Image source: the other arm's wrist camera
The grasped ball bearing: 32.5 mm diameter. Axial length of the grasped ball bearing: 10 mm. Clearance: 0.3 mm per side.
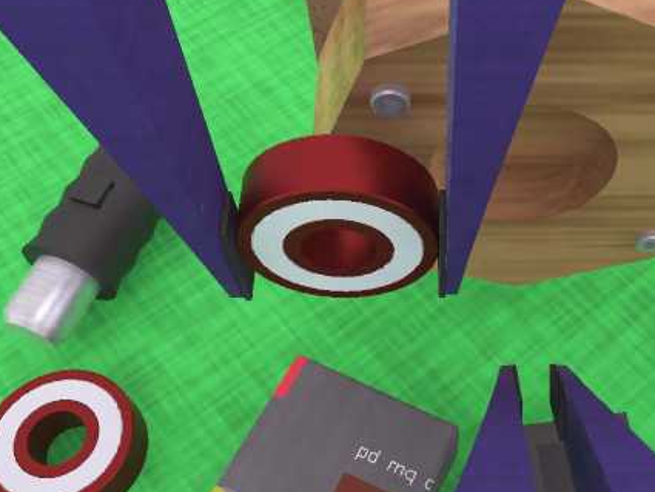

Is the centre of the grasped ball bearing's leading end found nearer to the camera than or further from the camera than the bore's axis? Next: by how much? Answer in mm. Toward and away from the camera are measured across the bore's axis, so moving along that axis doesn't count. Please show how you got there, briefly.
Leading end at (341, 197), bore at (523, 169)
Gap along the axis ≈ 7.3 mm
Pushed straight in, it lands at (343, 163)
Its miss has a component of 8.8 px nearer to the camera
Scale that way ≈ 3.53 px/mm
Offset = 8.8 / 3.53 = 2.5 mm
=> Nearer, 2.5 mm
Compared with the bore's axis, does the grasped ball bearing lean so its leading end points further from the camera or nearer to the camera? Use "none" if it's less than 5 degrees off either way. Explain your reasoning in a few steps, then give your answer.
Leading end at (341, 197)
10 mm back along its center line: (339, 248)
If it were straight, that would be at (339, 248)
The difference has a component of 0.3 px nearer to the camera
At about 3.34 px/mm, that's 0.3 / 3.34 = 0.1 mm
Its rear end leans asin(0.1 / 10) = 1° that way, so its leading end points further from the camera
=> none
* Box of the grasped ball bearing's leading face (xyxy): [242, 134, 437, 249]
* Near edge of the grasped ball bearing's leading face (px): (329, 134)
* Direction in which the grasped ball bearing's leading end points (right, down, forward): [-0.04, -0.87, 0.49]
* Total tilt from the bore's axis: 1 degree
